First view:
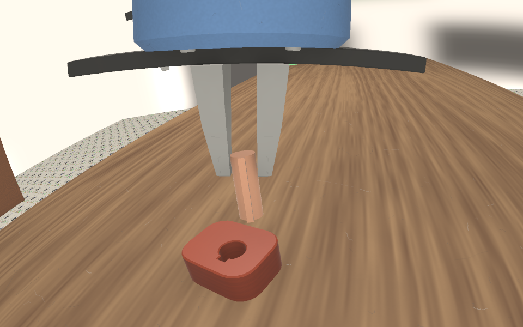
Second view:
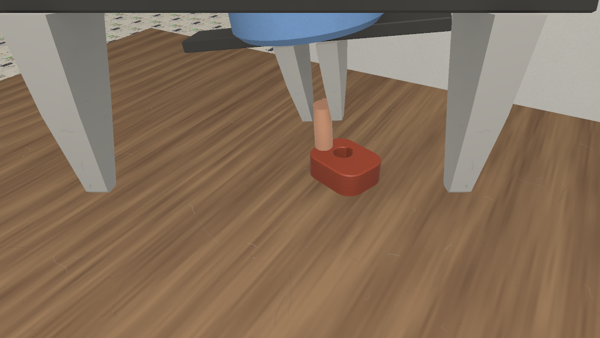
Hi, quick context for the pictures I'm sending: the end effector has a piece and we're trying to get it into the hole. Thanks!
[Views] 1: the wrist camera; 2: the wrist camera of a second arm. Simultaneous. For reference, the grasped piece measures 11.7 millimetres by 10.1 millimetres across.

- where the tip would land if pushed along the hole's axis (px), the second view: [323, 159]
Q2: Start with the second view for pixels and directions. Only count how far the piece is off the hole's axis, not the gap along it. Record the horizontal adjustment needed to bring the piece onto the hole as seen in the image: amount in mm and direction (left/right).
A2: 11 mm right
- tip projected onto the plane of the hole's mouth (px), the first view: [255, 232]
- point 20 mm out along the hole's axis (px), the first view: [221, 208]
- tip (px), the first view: [251, 215]
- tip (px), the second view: [324, 145]
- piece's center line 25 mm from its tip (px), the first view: [242, 158]
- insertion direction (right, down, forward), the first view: [0.16, 0.91, 0.38]
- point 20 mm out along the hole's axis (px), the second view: [344, 122]
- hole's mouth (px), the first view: [232, 249]
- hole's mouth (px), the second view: [342, 152]
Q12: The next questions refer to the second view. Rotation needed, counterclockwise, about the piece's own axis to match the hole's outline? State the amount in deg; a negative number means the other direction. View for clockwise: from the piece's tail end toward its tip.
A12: -34
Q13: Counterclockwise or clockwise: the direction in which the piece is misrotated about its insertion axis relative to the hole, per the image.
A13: counterclockwise
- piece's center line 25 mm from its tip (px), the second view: [322, 107]
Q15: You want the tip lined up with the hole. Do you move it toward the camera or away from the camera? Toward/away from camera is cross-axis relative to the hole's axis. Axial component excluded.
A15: away
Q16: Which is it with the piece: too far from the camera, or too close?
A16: Too close to the camera, 8 mm.
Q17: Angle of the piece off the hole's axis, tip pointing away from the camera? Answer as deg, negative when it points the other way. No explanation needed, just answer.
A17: 6
